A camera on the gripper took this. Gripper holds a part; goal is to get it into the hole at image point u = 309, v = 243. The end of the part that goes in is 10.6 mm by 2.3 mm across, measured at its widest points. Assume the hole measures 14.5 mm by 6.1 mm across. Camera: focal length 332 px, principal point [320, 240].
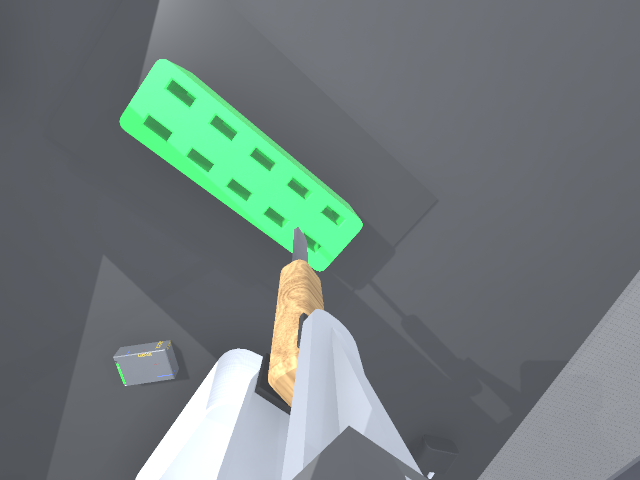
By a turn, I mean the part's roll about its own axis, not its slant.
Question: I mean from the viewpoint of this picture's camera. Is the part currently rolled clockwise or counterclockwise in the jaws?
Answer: clockwise
